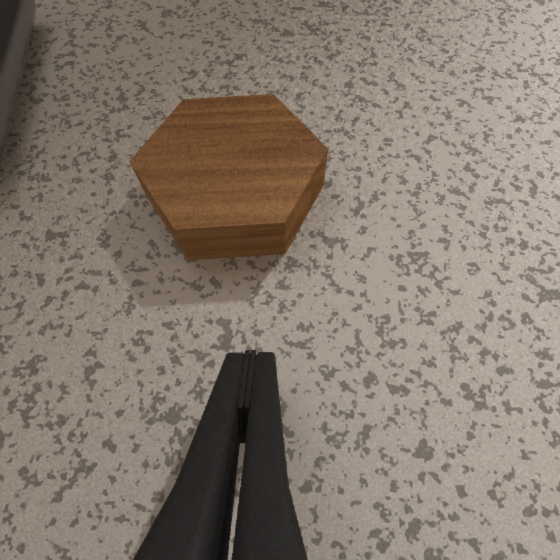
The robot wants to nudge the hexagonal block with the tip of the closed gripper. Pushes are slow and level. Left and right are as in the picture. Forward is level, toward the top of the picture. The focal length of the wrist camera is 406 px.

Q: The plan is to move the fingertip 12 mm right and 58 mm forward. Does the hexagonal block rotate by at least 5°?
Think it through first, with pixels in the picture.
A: The push goes from (251, 366) to (289, 205).
In the picture, it goes mostly up.
The center of mass is at (232, 174). Projected to the push's height, it's at (231, 167).
The push's line passes right of the center of mass.
Pushing up, right of the center of mass, turns it counterclockwise.
Answer: Yes.

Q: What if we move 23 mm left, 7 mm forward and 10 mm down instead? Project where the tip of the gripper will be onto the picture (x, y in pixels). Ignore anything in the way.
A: (182, 354)

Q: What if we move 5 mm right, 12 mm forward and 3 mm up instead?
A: (269, 324)

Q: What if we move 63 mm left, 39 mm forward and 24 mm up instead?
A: (28, 210)

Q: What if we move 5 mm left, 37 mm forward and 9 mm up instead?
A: (236, 242)

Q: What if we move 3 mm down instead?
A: (252, 368)
